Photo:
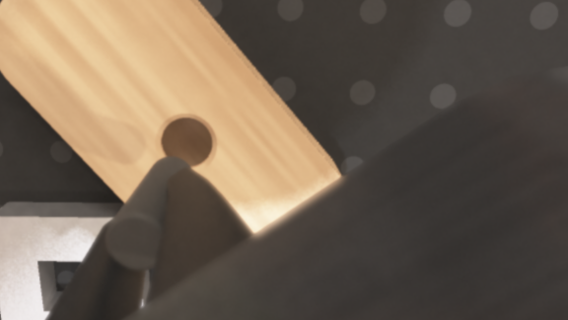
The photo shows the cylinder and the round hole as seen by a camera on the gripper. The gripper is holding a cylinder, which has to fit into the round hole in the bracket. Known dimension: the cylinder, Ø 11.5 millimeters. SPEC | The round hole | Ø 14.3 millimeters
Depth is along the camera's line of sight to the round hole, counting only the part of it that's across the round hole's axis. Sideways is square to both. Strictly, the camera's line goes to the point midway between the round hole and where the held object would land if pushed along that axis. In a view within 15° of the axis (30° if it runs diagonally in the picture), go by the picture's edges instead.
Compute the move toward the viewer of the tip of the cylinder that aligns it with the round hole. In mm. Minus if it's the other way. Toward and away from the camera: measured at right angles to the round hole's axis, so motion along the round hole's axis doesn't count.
5.2

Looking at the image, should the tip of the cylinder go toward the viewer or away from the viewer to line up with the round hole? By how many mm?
5.2 mm toward

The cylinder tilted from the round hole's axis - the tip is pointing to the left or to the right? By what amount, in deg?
2° right

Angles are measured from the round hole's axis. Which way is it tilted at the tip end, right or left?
right

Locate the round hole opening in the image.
(186, 144)

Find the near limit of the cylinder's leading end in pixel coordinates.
(179, 160)

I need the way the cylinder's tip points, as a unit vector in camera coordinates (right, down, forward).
[0.12, -0.31, 0.94]

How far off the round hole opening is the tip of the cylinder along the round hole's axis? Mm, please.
15.3 mm

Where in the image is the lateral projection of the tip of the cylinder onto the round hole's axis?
(179, 159)

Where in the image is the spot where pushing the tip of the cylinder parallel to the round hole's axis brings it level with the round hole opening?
(179, 161)

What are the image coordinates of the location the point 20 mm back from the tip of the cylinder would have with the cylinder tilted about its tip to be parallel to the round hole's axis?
(160, 205)
